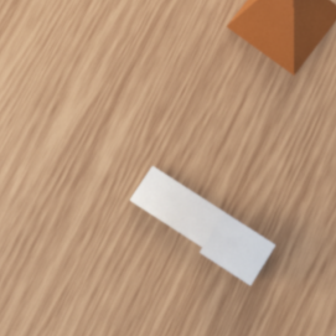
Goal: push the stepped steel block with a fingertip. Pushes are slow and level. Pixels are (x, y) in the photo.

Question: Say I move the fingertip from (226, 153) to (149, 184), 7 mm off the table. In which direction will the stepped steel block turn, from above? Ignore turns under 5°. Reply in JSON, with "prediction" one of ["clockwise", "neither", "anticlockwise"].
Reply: {"prediction": "anticlockwise"}
